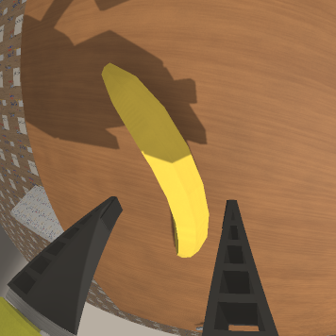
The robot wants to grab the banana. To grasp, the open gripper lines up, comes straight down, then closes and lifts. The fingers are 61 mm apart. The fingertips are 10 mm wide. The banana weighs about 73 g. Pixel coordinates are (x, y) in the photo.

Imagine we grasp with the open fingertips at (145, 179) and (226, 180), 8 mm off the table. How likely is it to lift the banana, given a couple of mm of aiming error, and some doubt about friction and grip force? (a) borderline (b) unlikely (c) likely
c
